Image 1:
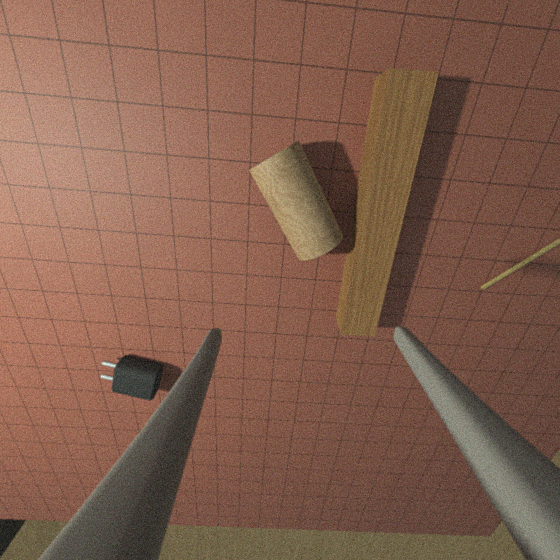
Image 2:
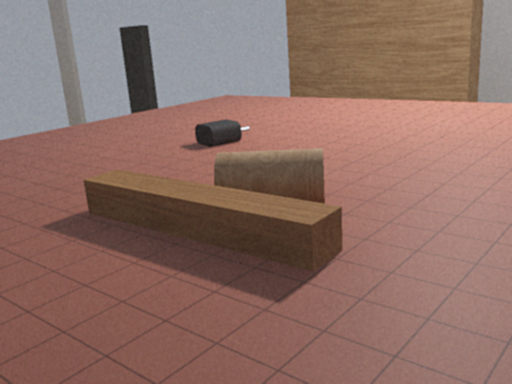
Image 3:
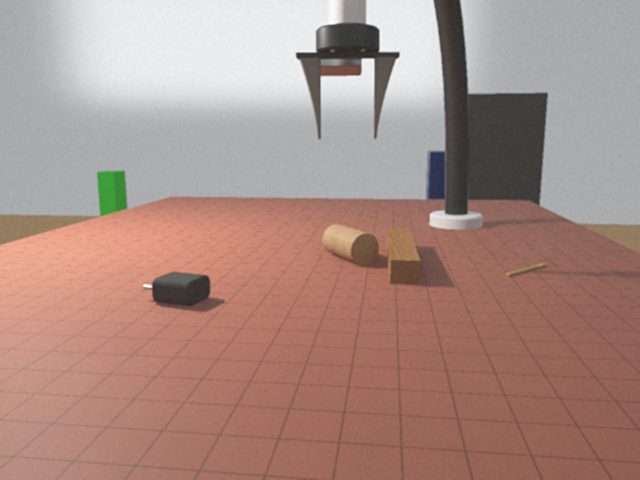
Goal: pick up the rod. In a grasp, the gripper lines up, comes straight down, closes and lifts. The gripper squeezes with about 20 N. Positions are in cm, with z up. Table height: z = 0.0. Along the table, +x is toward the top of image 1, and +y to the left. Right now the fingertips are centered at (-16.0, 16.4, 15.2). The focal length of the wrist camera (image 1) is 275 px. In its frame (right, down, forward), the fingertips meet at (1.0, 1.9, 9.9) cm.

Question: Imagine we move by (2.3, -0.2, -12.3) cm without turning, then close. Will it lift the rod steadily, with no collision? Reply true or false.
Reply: false

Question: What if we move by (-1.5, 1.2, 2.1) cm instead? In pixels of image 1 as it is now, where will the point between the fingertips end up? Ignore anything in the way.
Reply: (273, 411)

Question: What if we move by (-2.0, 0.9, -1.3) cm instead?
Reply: (282, 352)

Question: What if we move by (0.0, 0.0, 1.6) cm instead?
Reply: (313, 365)

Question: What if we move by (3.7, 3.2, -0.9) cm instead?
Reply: (214, 225)
